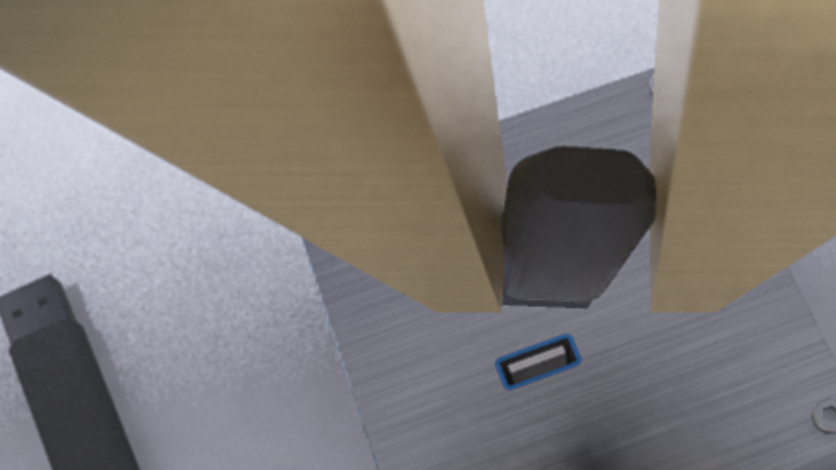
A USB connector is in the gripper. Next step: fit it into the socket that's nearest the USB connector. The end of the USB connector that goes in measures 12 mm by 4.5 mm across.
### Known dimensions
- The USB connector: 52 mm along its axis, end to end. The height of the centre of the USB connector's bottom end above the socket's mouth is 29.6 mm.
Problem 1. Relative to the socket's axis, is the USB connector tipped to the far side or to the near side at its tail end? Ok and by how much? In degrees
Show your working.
Tip at (545, 291)
50 mm back along its center line: (588, 183)
If it were straight, that would be at (499, 32)
The difference has a component of 144.3 px to the near side
At about 9.24 px/mm, that's 144.3 / 9.24 = 15.6 mm
Its tail end leans asin(15.6 / 50) = 18° that way, so its tip points to the far side
So: 18° to the near side

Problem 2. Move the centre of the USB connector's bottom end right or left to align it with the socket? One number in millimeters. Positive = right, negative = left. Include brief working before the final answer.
Tip at (545, 291), socket at (538, 361)
Gap along the axis ≈ 29.6 mm
Pushed straight in, it lands at (560, 375)
Its miss has a component of 18.7 px right
Scale that way ≈ 6.03 px/mm
Offset = 18.7 / 6.03 = 3.1 mm
So: -3.1

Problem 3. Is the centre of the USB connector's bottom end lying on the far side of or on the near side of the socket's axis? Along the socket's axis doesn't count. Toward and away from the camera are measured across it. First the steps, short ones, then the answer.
Tip at (545, 291), socket at (538, 361)
Gap along the axis ≈ 29.6 mm
Pushed straight in, it lands at (560, 375)
Its miss has a component of 17.9 px to the near side
Scale that way ≈ 5.52 px/mm
Offset = 17.9 / 5.52 = 3.2 mm
So: Near side

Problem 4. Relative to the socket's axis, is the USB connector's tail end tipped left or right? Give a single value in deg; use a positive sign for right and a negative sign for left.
6

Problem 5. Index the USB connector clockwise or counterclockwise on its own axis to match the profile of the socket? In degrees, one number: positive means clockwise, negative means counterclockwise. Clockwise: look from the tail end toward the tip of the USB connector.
-21
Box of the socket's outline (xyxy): [498, 336, 577, 386]
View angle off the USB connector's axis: 12°
